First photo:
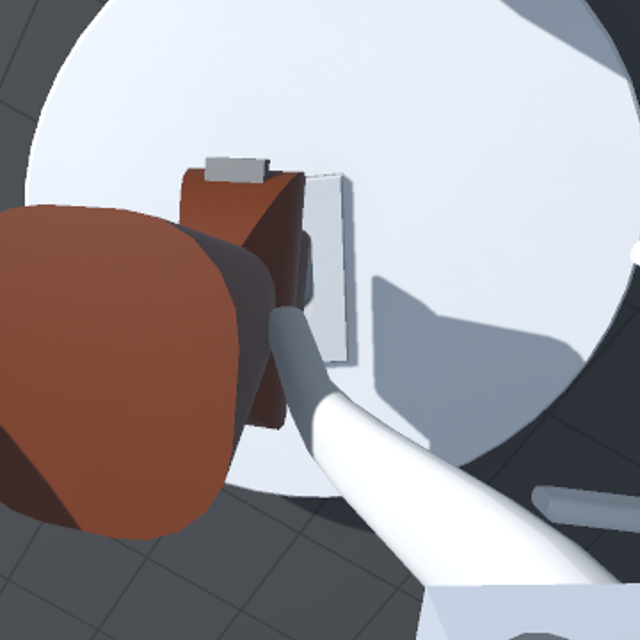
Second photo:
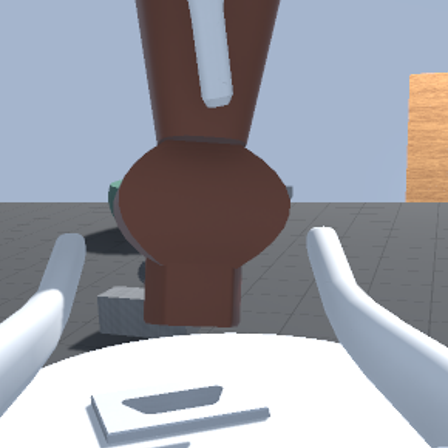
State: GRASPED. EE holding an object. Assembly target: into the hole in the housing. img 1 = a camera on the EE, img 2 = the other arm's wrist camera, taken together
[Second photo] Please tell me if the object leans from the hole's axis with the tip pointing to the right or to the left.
left
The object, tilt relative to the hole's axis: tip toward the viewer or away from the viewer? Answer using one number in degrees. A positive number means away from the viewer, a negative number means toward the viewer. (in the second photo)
-16
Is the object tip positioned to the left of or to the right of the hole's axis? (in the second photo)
right
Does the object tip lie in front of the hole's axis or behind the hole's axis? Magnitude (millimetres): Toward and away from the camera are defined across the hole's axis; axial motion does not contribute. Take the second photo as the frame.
1.2 mm behind
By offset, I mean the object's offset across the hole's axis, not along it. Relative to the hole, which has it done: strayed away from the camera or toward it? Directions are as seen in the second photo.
away
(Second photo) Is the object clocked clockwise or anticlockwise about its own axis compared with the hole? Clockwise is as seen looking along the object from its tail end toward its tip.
clockwise
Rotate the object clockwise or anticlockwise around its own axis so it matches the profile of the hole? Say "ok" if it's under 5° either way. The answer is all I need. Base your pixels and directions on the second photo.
anticlockwise
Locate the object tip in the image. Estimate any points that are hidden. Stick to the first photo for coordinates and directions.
(284, 276)
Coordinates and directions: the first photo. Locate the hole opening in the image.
(286, 276)
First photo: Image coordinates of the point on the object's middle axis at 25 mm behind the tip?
(240, 297)
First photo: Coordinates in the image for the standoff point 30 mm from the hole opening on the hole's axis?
(284, 327)
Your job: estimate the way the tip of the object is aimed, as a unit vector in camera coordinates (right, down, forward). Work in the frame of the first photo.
[0.44, -0.24, 0.87]
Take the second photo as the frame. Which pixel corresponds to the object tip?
(194, 325)
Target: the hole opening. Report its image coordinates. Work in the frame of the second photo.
(176, 400)
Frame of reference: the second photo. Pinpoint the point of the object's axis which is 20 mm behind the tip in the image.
(197, 235)
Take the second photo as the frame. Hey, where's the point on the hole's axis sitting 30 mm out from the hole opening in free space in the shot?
(169, 272)
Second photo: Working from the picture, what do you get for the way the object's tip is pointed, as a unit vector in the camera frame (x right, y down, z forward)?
[-0.04, 1.00, 0.00]
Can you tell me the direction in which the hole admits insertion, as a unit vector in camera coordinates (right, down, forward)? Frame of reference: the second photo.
[0.05, 0.96, 0.27]
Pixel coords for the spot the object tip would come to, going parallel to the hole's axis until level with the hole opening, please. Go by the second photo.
(197, 397)
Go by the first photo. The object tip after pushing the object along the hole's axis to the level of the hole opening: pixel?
(285, 251)
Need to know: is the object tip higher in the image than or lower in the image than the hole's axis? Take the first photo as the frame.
higher
